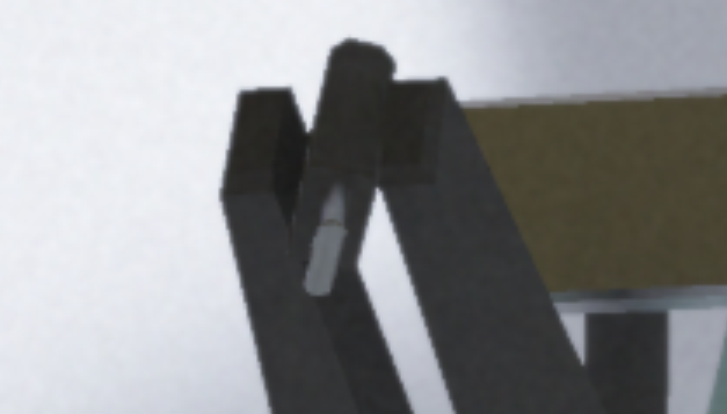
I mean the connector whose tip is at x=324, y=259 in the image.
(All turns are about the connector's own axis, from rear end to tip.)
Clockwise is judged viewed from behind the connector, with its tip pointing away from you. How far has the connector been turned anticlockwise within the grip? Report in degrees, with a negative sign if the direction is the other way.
21
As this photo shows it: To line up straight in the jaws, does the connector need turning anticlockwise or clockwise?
anticlockwise
